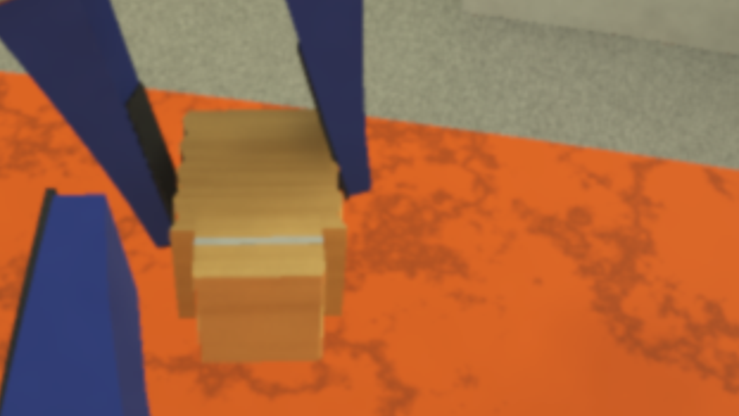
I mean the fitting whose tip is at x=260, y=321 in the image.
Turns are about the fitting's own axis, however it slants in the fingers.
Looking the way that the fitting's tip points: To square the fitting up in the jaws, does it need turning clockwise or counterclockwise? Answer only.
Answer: clockwise
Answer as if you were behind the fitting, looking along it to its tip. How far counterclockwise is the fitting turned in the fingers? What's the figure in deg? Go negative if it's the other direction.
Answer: 17.9
